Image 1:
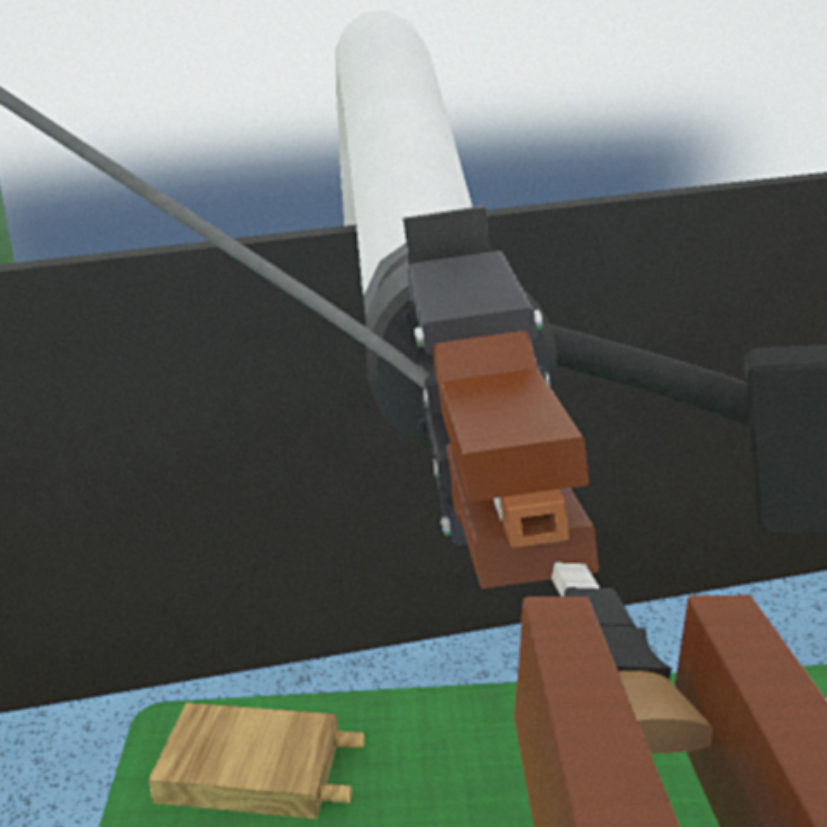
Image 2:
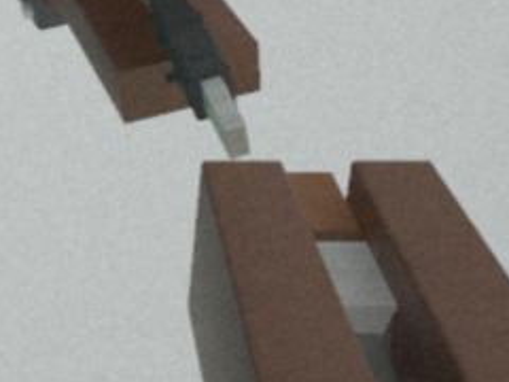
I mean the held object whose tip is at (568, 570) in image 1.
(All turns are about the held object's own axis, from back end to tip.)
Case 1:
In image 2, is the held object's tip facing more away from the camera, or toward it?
Toward
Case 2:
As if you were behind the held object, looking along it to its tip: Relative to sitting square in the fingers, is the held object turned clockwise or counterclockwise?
Clockwise
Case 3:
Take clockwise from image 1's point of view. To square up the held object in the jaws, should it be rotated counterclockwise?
Yes
